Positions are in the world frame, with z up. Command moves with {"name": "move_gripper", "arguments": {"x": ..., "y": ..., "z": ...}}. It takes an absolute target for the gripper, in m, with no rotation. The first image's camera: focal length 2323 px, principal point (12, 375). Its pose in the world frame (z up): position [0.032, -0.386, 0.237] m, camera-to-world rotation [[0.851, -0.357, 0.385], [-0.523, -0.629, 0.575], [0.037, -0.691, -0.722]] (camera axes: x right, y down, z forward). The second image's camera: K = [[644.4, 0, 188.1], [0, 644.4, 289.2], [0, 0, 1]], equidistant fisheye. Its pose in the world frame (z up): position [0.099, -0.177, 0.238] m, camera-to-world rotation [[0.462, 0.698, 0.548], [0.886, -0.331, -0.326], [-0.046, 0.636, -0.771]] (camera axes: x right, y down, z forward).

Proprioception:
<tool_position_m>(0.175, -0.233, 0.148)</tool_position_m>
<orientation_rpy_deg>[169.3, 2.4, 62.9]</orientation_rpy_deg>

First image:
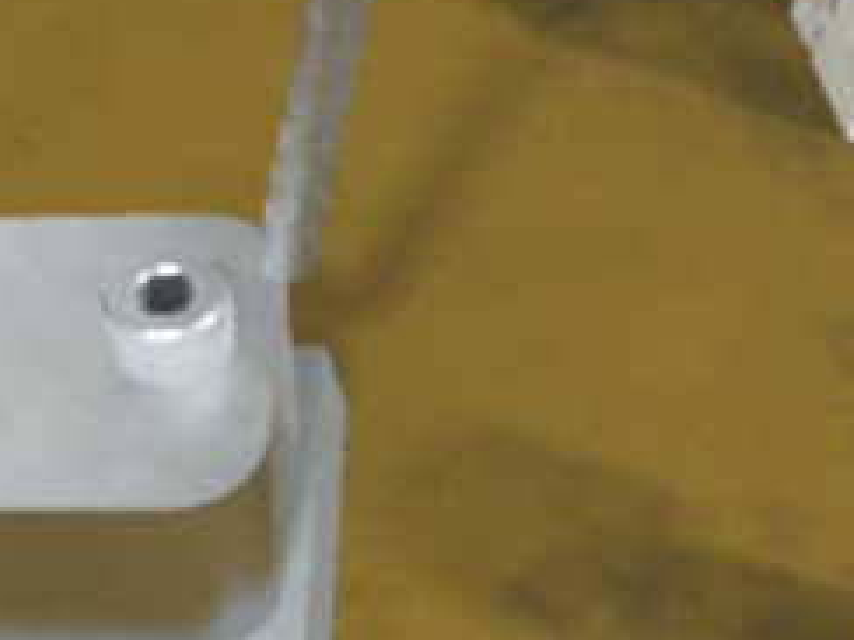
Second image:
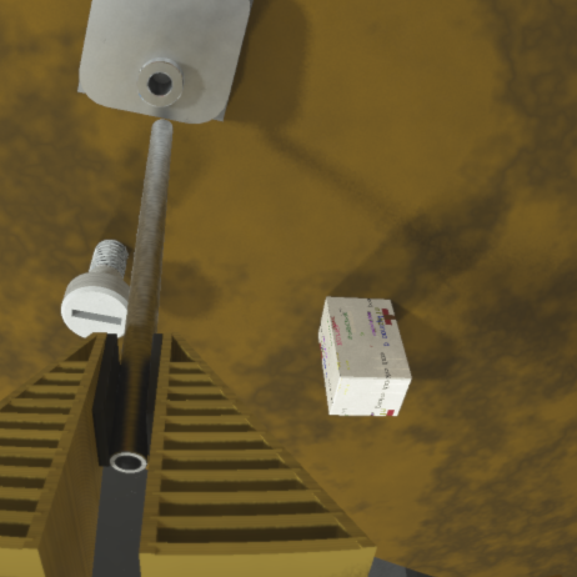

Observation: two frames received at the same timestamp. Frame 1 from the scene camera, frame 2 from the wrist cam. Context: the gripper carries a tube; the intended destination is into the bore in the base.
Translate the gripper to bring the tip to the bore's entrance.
{"name": "move_gripper", "arguments": {"x": 0.162, "y": -0.227, "z": 0.144}}
